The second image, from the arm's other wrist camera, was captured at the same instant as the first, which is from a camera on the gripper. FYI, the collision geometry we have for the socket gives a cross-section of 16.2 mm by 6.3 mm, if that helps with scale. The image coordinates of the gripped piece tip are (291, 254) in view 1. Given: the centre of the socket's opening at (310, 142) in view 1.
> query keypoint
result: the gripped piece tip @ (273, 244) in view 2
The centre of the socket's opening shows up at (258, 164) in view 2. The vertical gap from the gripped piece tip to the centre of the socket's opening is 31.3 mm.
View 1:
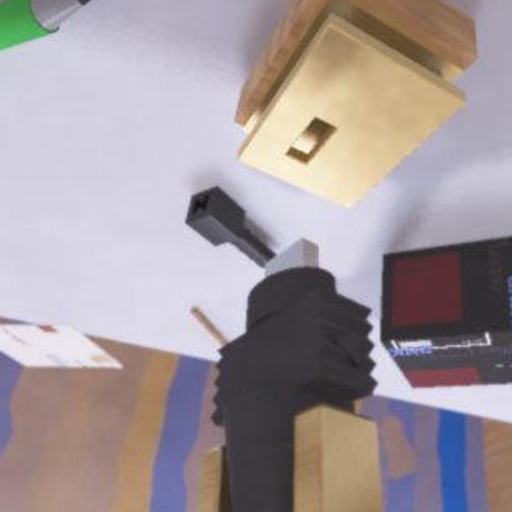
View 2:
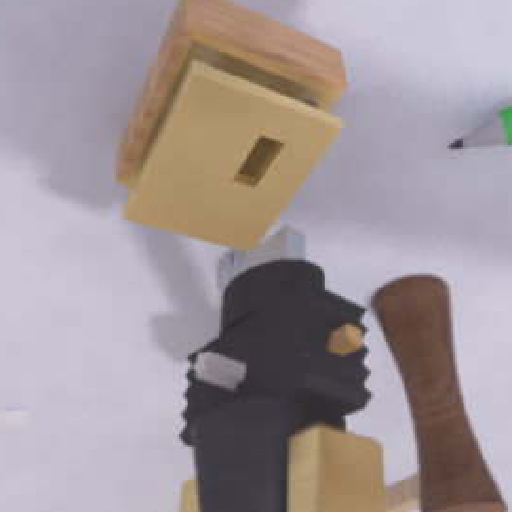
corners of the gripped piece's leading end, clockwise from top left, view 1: (266, 263), (302, 236), (317, 244), (281, 270)
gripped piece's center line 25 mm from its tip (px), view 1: (289, 345)
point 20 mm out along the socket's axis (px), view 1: (302, 202)
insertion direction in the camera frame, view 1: [0.09, -0.86, 0.50]
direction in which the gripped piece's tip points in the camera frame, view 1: [-0.01, -0.84, 0.55]
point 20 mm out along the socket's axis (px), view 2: (263, 224)
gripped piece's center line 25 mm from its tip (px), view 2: (270, 351)
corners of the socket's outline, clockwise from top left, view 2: (261, 136), (284, 145), (255, 189), (232, 182)
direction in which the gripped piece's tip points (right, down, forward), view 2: [-0.01, -0.84, 0.55]
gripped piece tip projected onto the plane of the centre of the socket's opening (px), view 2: (264, 144)
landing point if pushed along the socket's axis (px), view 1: (303, 158)
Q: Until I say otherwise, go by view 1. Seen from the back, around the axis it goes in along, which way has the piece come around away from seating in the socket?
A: Clockwise
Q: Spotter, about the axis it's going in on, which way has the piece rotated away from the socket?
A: Clockwise
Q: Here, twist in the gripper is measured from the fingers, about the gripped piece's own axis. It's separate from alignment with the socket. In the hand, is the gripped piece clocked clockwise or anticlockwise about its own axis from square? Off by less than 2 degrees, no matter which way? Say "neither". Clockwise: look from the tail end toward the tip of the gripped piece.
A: neither
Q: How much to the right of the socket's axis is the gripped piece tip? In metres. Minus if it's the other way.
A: -0.0012
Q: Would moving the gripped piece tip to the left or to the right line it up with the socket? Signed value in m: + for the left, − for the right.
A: -0.0012
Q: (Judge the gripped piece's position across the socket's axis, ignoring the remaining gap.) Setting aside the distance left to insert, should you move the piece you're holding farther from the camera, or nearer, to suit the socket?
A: Nearer
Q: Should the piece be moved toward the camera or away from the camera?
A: toward the camera
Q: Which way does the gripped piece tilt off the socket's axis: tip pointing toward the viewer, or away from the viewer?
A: away
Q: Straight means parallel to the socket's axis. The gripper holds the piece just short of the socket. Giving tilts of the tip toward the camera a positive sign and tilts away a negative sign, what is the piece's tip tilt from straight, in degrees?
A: -4°
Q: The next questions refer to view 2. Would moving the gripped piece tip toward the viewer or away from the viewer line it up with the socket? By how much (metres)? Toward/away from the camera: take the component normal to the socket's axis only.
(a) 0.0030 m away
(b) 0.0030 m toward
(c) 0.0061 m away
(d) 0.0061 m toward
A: c
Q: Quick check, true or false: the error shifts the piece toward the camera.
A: True
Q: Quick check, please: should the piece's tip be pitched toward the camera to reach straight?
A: No
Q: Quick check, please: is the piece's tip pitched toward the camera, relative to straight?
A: Yes
